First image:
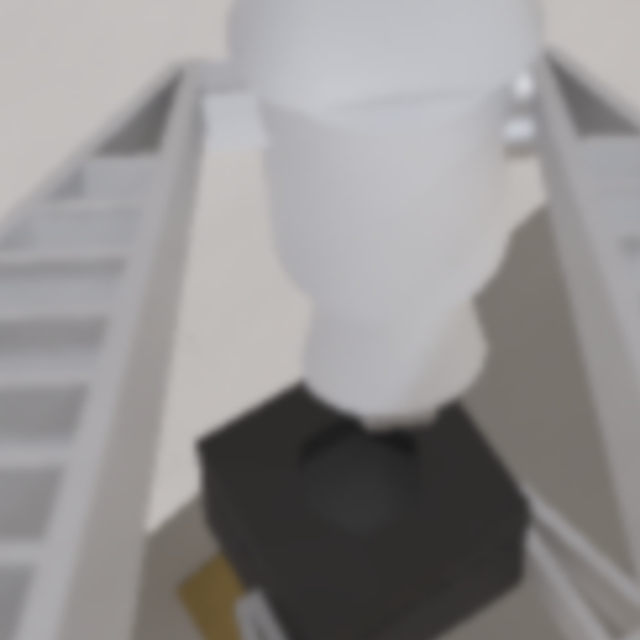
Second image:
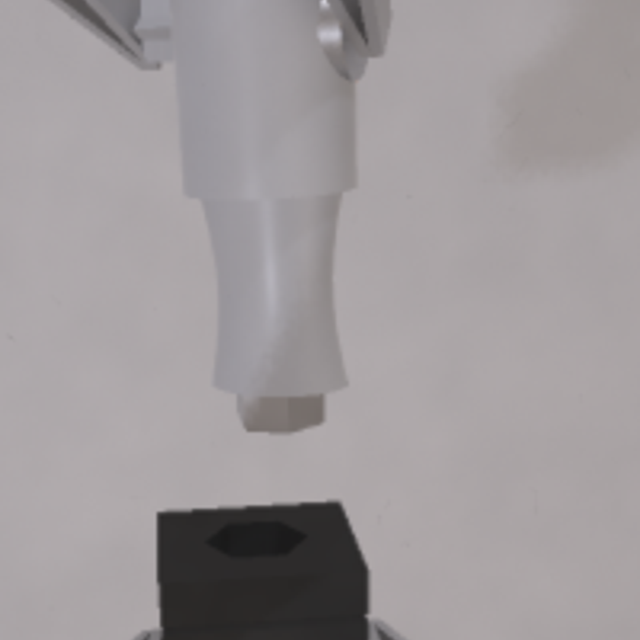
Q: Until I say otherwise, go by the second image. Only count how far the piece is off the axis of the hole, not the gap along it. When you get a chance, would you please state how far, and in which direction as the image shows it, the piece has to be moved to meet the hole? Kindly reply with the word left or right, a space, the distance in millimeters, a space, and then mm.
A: left 4 mm
